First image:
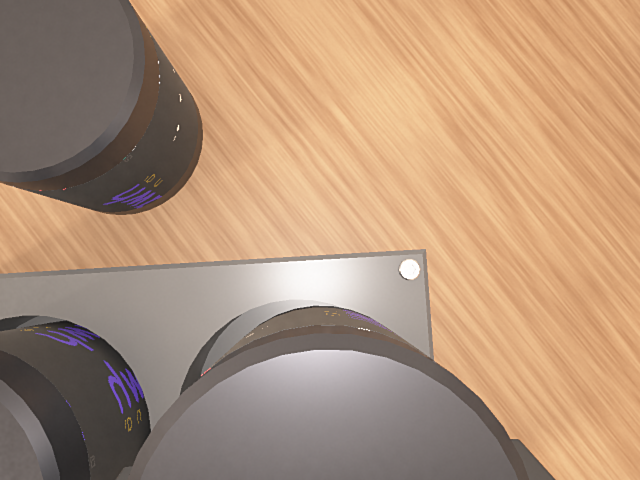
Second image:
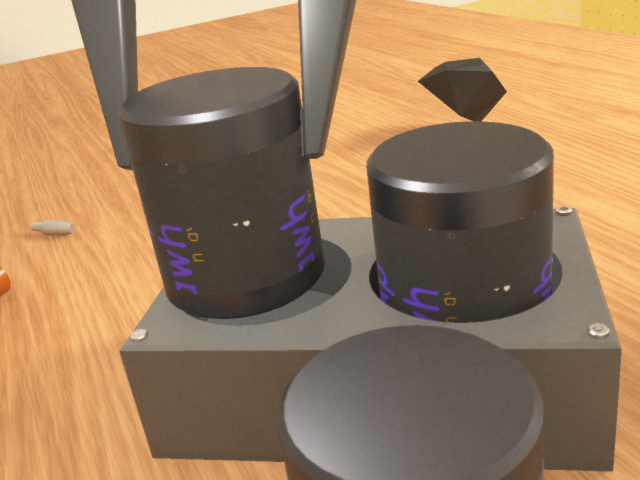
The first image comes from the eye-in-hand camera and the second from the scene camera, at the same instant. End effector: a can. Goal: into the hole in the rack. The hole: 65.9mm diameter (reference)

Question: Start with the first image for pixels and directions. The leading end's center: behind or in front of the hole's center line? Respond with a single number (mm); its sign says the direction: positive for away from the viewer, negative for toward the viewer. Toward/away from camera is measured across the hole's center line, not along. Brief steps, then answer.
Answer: The first image: leading end at (320, 414), hole at (298, 421)
The second image: leading end at (246, 277), hole at (263, 275)
Let g be the gap along the axis, d the offset away from the first image's camera, and s the offset to the right in the first image
s ≈ 6.1 mm
In the first image it looks -2.2 mm out along the axis: 0.27 g + 0.96 d - 0.07 s = -2.2
In the second image it looks 0.5 mm out along the axis: 0.88 g + 0.44 d + 0.19 s = 0.5
Solving: g = 0.2 mm, d = -1.9 mm
Answer: -1.9

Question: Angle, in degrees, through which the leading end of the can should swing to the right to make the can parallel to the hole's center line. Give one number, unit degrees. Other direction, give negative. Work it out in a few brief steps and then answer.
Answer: Leading end at (320, 414)
30 mm back along its center line: (323, 452)
If it were straight, that would be at (323, 452)
The difference has a component of 0.0 px to the left
At about 4.7 px/mm, that's 0.0 / 4.7 = 0.0 mm
Its back end leans asin(0.0 / 30) = 0° that way
Answer: 0
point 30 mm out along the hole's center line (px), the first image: (294, 461)
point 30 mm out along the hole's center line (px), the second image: (249, 201)
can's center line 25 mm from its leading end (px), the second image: (233, 216)
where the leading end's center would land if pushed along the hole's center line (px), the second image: (246, 277)
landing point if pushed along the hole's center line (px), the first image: (320, 414)
